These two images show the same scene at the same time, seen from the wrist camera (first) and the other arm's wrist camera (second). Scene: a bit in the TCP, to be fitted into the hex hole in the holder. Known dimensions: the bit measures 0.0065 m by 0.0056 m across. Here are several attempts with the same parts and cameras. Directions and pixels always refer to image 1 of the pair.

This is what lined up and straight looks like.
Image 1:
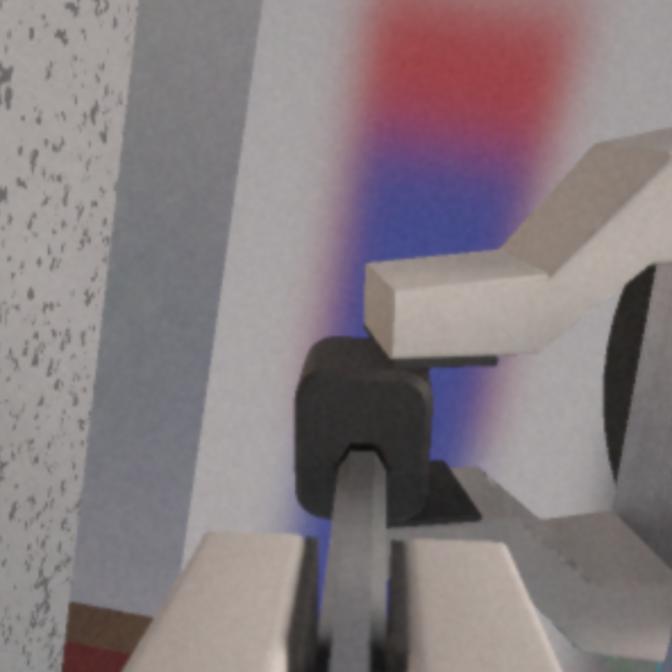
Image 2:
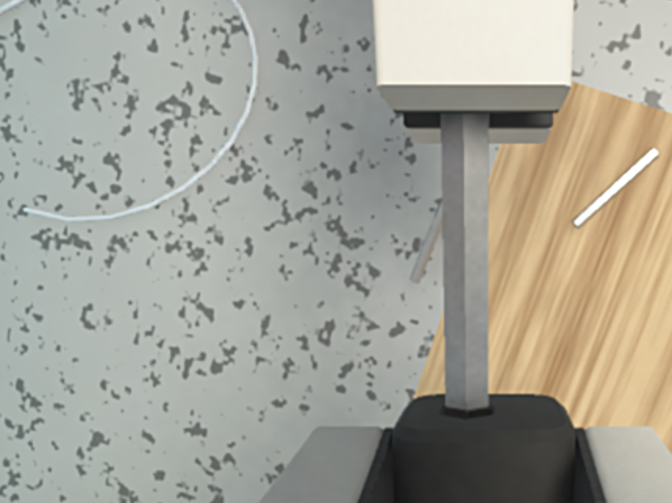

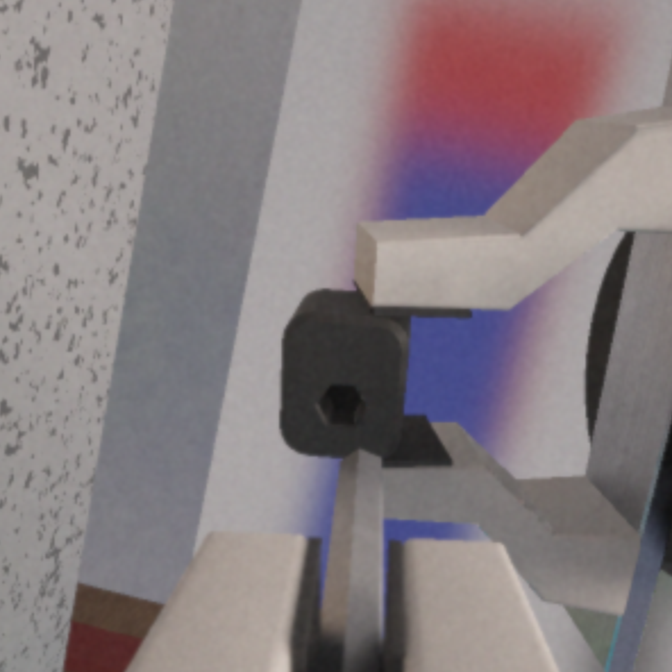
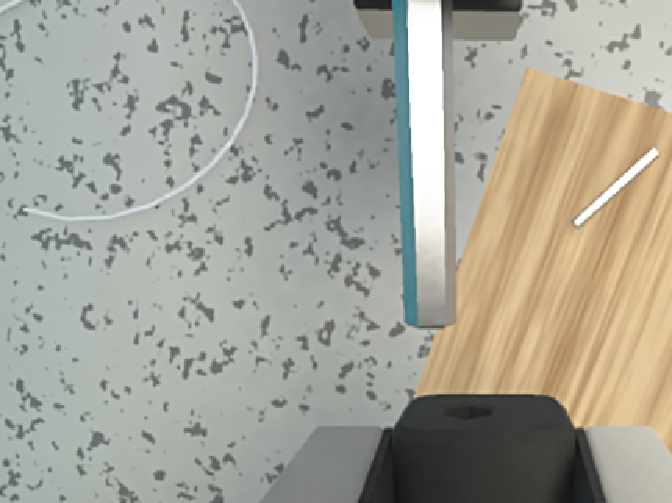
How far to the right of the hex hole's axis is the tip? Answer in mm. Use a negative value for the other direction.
4.6
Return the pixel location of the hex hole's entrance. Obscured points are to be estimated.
(341, 406)
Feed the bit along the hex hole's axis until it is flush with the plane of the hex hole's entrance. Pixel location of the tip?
(367, 434)
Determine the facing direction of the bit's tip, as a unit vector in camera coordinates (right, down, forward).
[0.02, -0.40, 0.92]

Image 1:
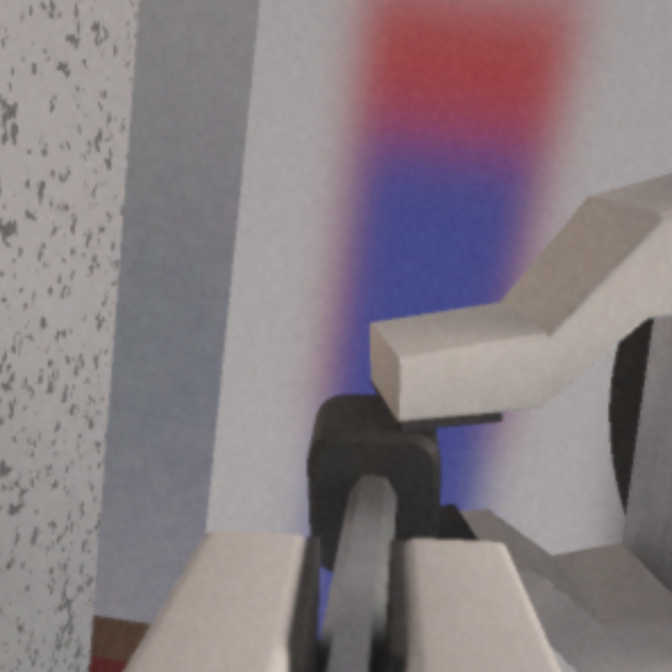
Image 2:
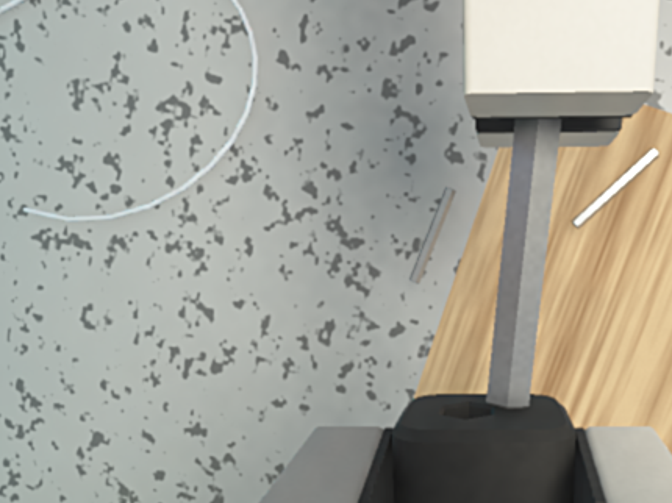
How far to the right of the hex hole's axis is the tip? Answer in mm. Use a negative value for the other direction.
-0.3
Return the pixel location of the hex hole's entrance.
(374, 524)
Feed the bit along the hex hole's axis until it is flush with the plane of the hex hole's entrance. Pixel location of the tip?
(373, 491)
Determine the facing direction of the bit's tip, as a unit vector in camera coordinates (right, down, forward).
[0.05, -0.31, 0.95]

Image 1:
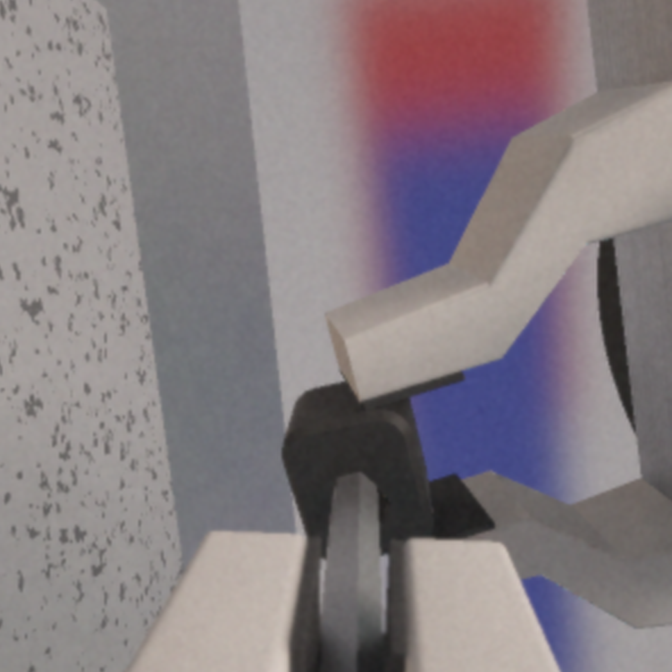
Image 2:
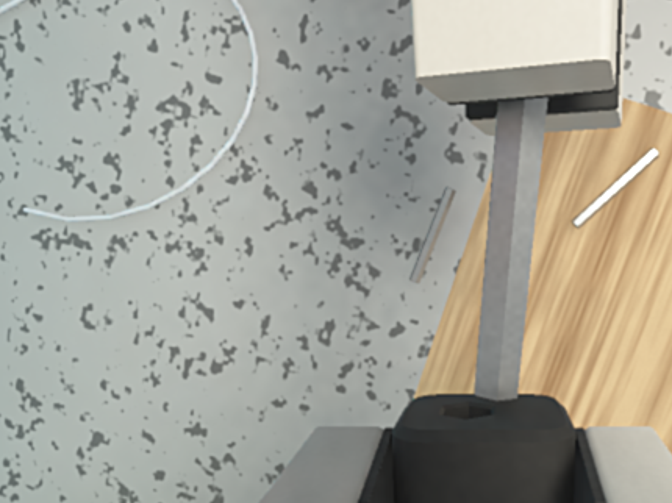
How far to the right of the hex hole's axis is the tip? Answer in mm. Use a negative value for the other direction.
-1.3
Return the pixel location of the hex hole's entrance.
(362, 507)
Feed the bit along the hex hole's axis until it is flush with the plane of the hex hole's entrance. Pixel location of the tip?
(355, 485)
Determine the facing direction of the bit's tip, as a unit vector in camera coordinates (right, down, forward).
[0.00, -0.31, 0.95]

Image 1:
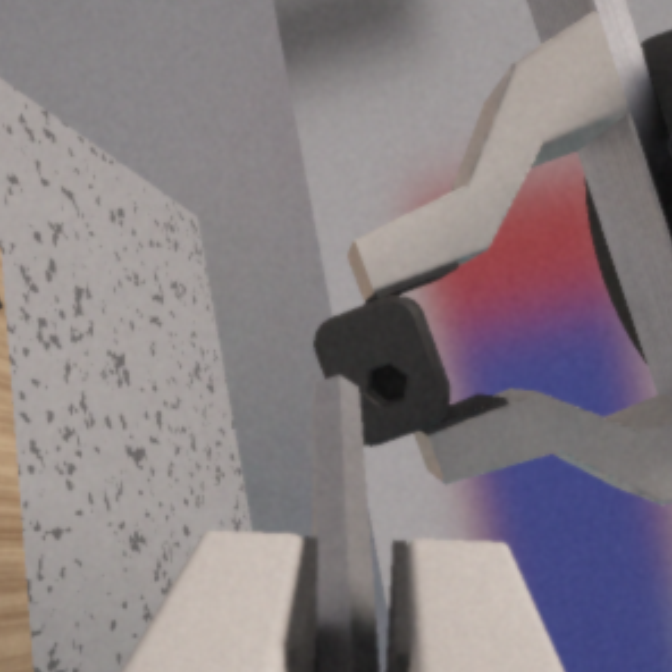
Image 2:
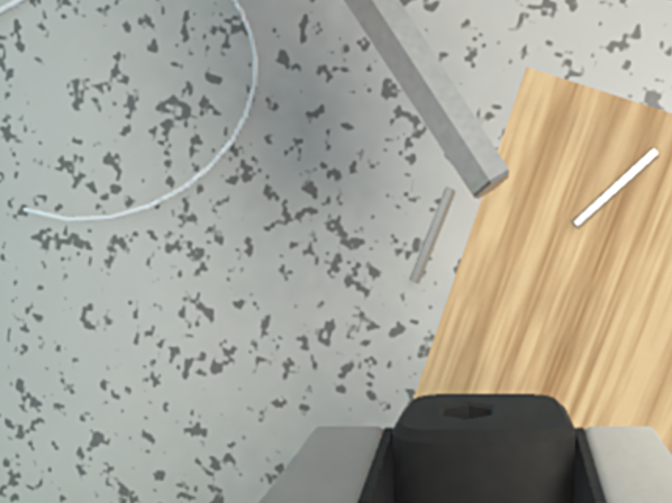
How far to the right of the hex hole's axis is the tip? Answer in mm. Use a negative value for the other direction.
-4.0
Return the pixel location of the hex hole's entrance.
(386, 385)
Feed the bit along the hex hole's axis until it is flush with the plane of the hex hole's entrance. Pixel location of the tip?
(362, 372)
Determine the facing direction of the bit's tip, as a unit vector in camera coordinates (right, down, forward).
[-0.06, -0.67, 0.74]

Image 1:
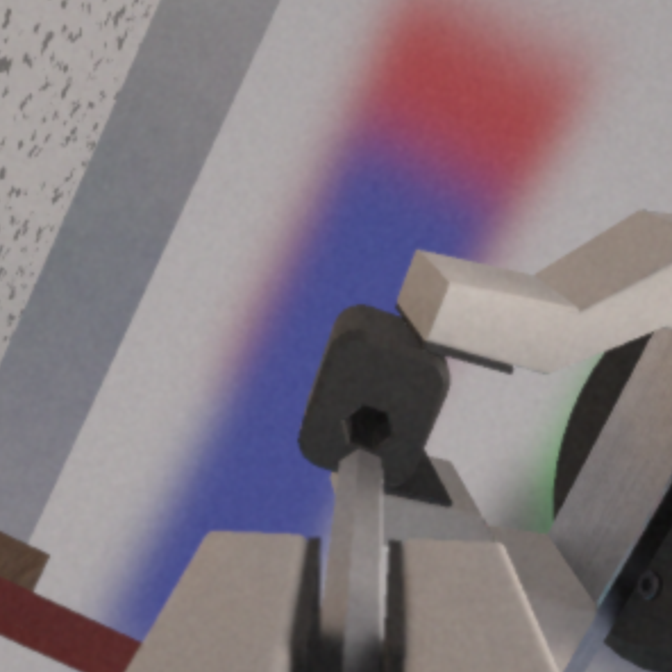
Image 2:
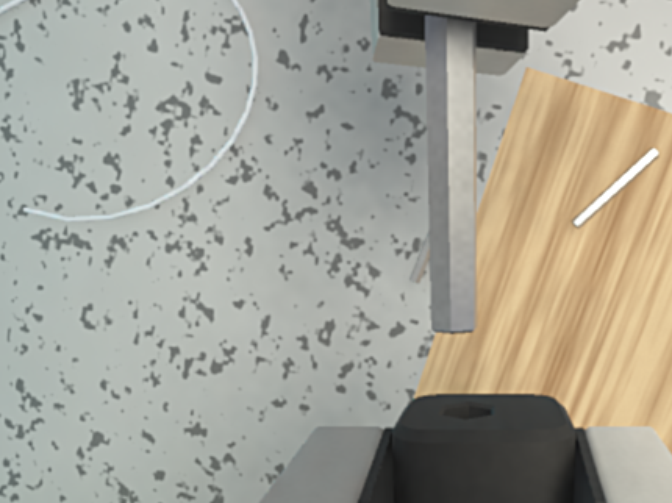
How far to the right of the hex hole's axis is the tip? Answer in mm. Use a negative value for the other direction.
-0.6
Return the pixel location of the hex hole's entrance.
(368, 428)
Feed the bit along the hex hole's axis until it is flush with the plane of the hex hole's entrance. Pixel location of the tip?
(363, 437)
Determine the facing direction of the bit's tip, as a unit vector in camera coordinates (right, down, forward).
[0.02, -0.40, 0.92]
